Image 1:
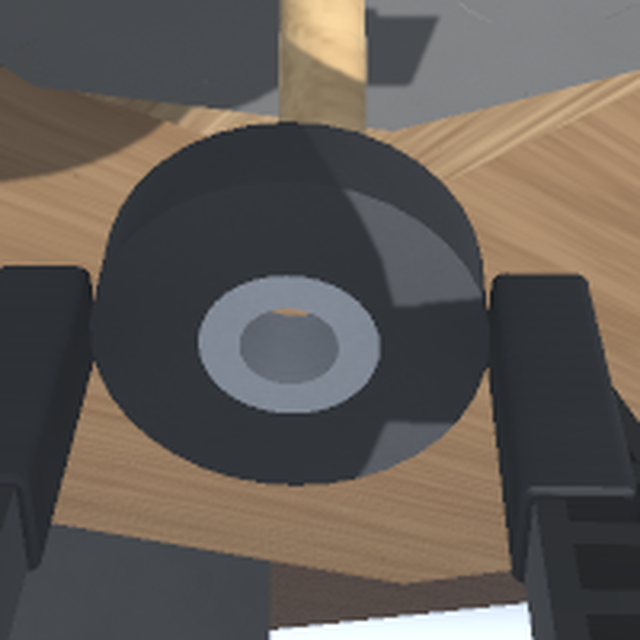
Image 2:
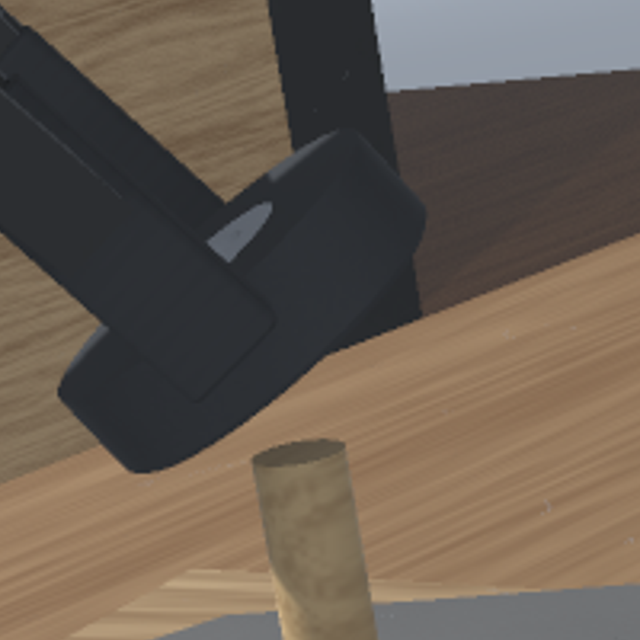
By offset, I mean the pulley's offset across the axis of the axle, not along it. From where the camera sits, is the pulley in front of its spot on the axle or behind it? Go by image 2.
in front
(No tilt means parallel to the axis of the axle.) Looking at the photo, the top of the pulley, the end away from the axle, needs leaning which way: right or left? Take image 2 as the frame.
right
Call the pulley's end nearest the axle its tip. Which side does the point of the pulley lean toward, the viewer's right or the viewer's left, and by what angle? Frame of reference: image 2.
The viewer's right, 31°
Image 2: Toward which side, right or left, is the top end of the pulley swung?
left
